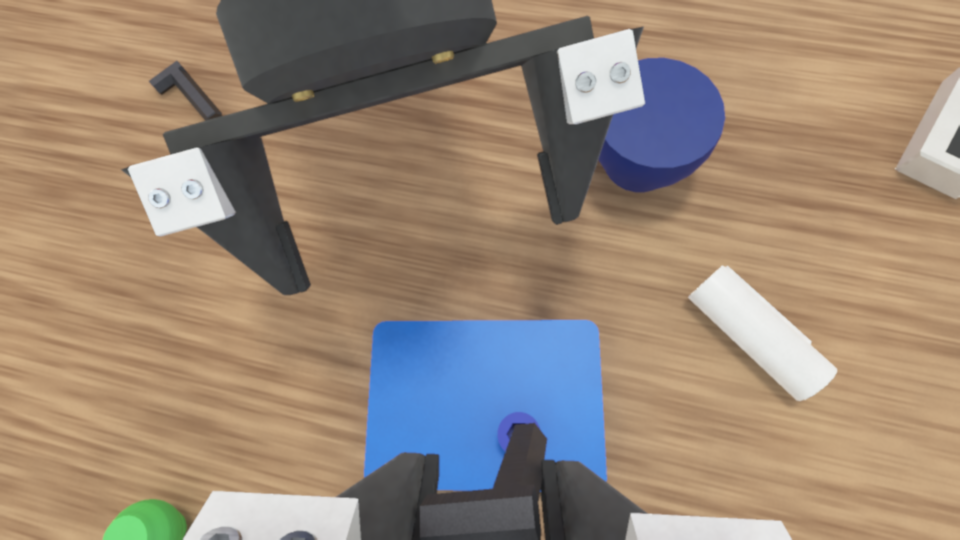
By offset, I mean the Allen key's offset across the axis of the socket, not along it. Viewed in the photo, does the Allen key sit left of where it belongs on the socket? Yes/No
No
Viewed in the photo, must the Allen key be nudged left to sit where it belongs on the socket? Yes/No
Yes
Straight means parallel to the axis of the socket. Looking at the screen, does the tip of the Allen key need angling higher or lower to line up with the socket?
Lower
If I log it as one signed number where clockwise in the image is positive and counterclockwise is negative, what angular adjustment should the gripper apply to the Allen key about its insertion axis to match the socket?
8°
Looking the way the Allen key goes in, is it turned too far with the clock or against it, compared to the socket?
Against it
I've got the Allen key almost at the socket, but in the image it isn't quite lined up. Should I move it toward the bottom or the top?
top
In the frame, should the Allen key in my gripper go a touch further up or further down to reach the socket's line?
up
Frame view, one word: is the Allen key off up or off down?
down
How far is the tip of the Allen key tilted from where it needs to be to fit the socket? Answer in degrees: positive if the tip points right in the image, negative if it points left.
+6°
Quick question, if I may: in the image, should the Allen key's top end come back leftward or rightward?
It should come back 6° rightward.
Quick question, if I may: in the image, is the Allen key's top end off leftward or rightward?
It is off 6° leftward.
